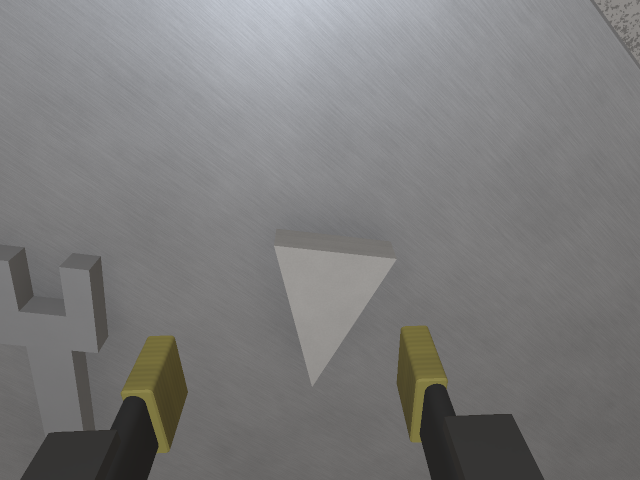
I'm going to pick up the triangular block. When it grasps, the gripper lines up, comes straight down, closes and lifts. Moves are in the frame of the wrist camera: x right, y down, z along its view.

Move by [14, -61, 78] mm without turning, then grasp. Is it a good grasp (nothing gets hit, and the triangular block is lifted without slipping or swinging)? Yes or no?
No
